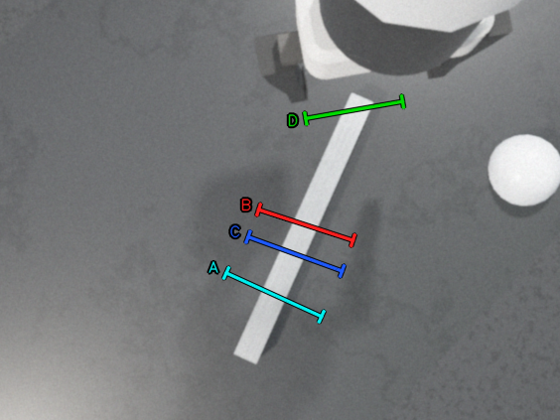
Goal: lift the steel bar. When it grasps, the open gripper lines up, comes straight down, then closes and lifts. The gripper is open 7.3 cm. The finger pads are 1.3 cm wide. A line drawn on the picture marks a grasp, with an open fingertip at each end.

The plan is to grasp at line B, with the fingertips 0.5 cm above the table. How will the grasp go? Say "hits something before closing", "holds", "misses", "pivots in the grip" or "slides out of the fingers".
holds
